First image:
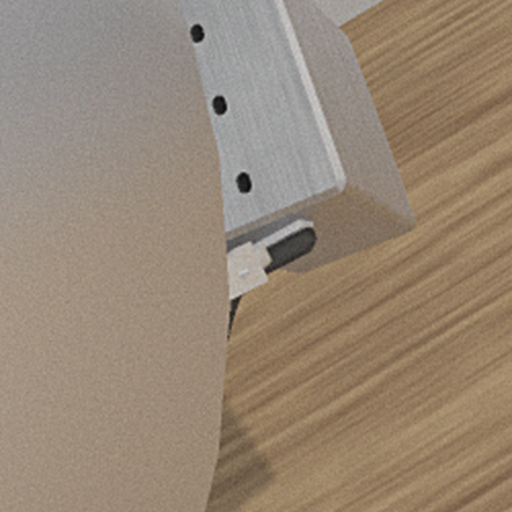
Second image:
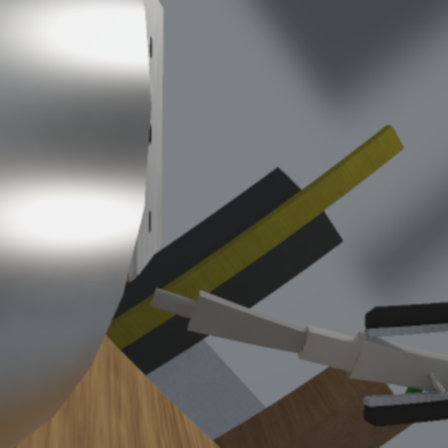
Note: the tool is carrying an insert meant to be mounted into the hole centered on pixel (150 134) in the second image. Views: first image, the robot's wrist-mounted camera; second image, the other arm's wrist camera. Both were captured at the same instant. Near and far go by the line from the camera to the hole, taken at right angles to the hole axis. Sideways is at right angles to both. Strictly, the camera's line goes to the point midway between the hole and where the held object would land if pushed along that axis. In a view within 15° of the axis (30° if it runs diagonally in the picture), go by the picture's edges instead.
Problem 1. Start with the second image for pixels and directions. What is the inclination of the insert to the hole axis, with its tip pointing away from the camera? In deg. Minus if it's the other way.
-4
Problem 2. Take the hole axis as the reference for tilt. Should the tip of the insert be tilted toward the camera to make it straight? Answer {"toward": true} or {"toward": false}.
{"toward": false}
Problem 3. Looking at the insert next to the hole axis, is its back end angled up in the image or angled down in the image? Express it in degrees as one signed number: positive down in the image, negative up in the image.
17
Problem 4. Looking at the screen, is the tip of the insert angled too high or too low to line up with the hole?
Too high
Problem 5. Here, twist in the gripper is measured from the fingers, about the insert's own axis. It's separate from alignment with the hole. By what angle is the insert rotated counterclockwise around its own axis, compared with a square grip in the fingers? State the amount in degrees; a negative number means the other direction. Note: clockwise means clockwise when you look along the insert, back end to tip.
22
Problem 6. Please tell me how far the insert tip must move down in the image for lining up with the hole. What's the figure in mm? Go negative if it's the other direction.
-30.7
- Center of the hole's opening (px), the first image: [219, 105]
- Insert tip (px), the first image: [263, 256]
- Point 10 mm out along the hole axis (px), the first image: [195, 91]
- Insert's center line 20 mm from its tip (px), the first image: [229, 279]
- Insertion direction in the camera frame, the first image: [0.38, 0.06, 0.92]
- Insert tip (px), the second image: [153, 296]
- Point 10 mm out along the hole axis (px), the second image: [203, 134]
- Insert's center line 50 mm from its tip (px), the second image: [393, 363]
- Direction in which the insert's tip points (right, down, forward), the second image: [-0.95, -0.30, 0.08]
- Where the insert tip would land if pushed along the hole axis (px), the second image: [149, 296]
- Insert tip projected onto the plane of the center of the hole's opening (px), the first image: [264, 257]
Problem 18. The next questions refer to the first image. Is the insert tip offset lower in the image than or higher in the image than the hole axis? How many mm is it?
Lower, 22.7 mm
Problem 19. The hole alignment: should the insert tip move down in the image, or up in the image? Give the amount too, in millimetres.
Up, 22.7 mm
